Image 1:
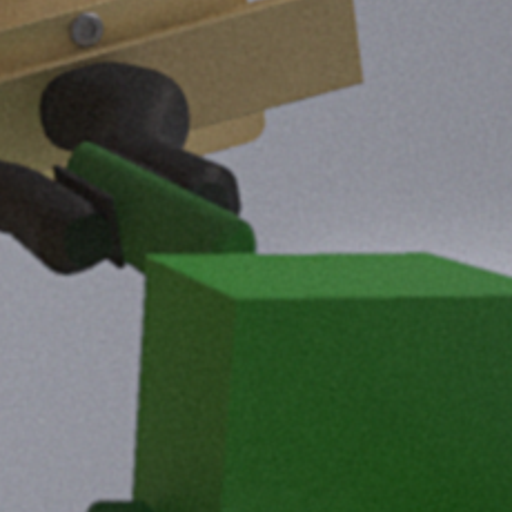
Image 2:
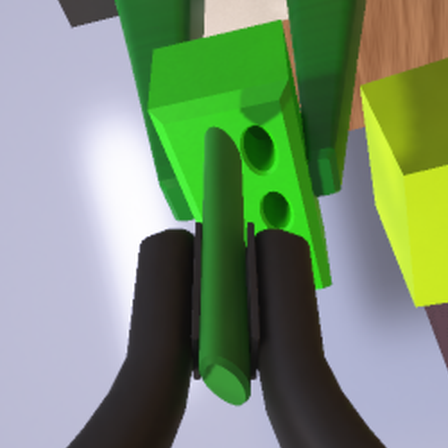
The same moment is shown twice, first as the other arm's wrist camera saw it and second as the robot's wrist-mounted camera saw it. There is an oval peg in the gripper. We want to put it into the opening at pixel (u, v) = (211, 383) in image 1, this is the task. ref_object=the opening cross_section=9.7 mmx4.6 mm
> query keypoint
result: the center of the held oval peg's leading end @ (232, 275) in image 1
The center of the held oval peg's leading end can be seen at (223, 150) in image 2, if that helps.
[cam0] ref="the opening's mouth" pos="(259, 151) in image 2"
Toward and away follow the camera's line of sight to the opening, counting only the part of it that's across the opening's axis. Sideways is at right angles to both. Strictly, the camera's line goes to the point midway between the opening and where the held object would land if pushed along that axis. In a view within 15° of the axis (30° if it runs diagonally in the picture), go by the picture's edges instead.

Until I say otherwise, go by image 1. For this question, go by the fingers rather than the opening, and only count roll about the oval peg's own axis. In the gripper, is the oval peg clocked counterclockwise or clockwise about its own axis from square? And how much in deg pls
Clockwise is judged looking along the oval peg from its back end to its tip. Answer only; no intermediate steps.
counterclockwise, 22 degrees
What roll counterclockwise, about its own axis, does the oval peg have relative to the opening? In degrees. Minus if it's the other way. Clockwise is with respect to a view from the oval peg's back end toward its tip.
7
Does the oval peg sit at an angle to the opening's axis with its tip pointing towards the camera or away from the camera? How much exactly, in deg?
away, 3 degrees
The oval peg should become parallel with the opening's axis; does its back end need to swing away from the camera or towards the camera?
away
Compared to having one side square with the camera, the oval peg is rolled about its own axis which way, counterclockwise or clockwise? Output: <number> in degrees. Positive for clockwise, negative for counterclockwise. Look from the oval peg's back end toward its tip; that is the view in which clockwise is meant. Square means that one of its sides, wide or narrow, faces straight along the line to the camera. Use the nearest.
24
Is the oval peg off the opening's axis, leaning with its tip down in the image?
yes
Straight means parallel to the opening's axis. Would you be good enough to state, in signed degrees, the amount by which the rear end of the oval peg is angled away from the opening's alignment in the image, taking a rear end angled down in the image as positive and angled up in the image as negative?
-4°
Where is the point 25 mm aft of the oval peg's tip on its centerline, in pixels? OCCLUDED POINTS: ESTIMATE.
(122, 209)
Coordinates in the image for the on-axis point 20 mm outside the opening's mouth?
(122, 324)
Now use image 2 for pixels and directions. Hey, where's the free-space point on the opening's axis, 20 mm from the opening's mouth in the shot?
(266, 250)
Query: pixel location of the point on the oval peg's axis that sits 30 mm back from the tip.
(225, 315)
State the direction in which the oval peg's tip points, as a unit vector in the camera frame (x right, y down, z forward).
[0.00, -0.73, 0.68]
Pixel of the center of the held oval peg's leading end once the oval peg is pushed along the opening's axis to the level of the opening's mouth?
(223, 120)
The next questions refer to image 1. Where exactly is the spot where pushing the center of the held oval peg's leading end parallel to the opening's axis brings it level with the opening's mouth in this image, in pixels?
(269, 292)
